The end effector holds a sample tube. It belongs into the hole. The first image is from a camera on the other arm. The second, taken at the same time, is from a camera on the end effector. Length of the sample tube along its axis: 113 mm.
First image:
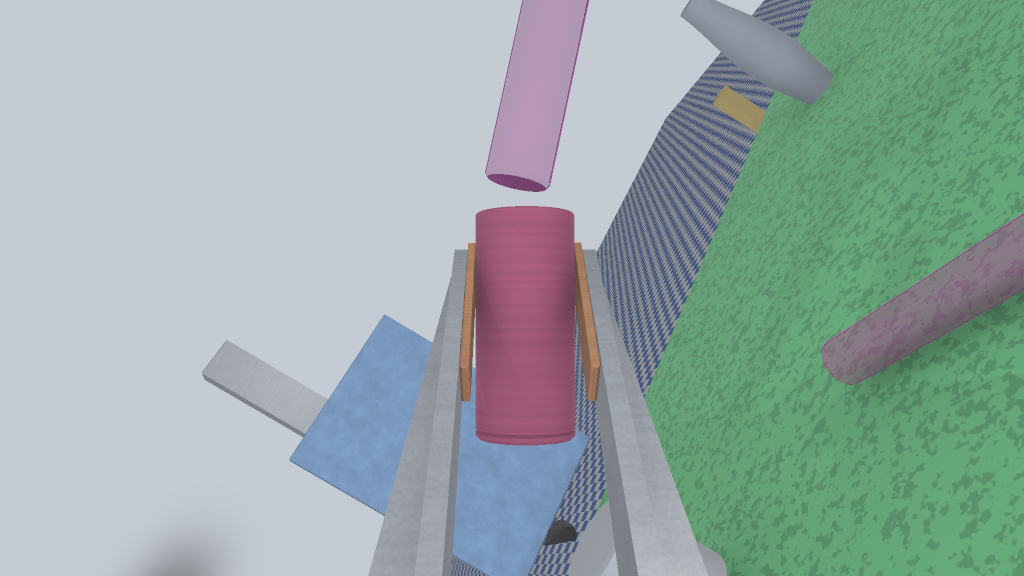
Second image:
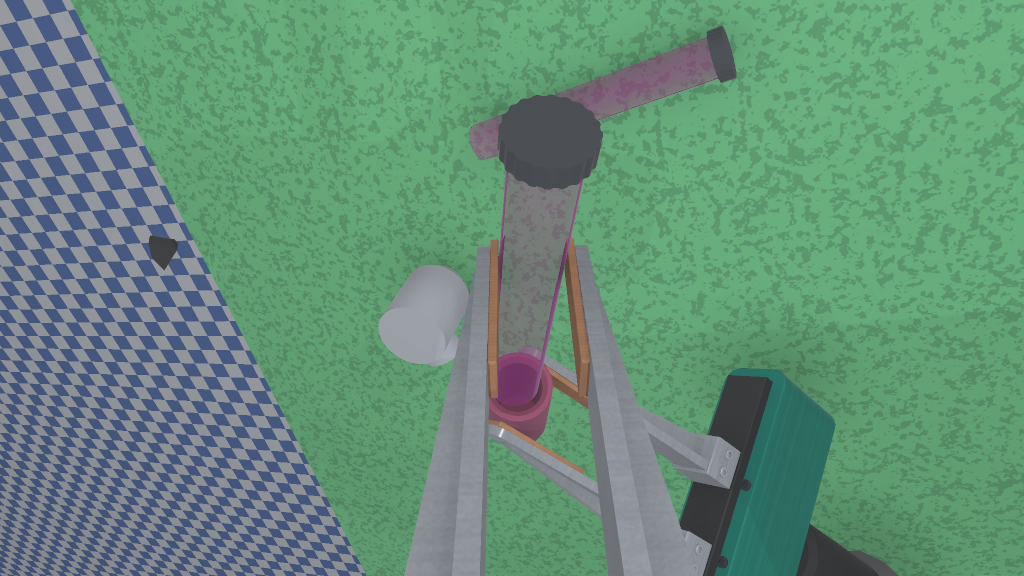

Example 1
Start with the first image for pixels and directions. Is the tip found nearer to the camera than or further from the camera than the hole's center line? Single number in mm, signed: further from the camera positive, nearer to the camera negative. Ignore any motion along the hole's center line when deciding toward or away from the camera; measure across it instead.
0.6
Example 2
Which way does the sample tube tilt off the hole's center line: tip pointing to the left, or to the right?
Left
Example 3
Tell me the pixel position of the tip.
(516, 183)
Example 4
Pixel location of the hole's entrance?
(524, 214)
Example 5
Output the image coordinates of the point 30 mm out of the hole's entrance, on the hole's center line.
(524, 91)
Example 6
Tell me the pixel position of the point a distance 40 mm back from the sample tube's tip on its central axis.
(550, 26)
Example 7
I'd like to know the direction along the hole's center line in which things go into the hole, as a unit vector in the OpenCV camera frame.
[0.00, 1.00, -0.04]
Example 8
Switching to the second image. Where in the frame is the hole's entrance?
(517, 385)
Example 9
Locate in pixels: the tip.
(513, 384)
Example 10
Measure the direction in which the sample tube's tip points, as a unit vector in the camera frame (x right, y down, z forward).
[-0.05, 0.54, 0.84]
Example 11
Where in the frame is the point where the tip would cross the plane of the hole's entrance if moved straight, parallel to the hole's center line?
(513, 390)
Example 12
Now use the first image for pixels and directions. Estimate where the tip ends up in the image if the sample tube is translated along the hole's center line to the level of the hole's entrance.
(516, 214)
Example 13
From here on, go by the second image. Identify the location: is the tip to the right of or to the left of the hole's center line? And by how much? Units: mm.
Left, 1.3 mm
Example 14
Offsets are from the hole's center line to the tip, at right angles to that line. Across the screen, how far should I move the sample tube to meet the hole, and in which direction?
1.3 mm to the right
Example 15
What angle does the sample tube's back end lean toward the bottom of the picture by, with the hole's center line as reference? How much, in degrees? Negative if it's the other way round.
-11
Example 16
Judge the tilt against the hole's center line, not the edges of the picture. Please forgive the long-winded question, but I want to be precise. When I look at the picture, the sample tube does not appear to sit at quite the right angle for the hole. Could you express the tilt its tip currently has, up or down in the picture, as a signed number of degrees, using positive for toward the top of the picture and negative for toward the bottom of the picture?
-11°
